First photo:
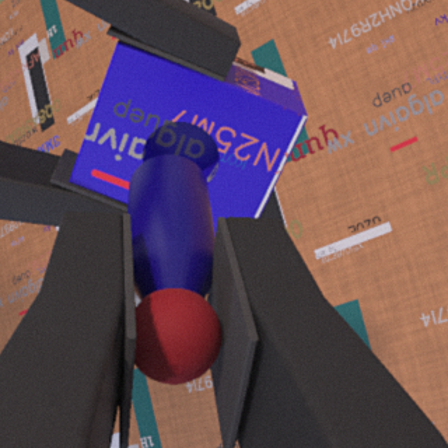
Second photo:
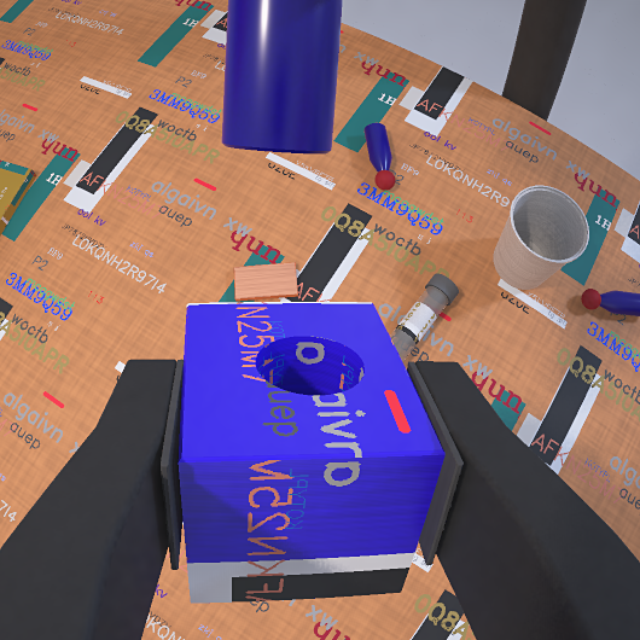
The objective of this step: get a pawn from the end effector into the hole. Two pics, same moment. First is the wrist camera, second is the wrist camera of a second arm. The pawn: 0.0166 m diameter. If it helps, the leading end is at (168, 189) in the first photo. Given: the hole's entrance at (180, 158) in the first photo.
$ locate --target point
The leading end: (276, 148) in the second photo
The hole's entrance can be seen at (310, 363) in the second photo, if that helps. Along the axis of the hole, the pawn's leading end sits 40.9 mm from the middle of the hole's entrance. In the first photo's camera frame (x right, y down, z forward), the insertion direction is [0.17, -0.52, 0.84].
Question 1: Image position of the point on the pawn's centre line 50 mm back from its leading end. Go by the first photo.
(174, 351)

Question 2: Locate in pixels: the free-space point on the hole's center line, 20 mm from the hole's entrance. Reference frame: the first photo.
(174, 187)

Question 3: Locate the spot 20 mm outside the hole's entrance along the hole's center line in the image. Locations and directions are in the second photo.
(318, 265)

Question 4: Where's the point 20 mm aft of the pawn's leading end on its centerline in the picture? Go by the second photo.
(284, 21)

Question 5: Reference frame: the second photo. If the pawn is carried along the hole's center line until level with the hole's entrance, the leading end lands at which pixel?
(268, 372)

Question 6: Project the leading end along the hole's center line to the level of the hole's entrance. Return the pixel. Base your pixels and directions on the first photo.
(181, 127)

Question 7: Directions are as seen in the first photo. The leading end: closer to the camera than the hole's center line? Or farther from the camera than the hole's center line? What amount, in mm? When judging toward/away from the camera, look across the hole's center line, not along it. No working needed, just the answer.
closer, 8.5 mm

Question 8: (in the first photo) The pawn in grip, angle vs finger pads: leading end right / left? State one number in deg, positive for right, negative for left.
3

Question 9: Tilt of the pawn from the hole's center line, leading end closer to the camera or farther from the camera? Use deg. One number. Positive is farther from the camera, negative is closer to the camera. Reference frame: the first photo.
-4

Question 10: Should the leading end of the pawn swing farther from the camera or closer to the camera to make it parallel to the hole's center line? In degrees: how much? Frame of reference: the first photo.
farther, 4°

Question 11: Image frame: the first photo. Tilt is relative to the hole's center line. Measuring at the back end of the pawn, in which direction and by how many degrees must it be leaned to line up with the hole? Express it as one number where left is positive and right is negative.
+7°

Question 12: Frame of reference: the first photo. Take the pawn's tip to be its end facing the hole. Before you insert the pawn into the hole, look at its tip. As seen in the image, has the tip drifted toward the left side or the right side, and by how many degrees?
The left side, 7 degrees
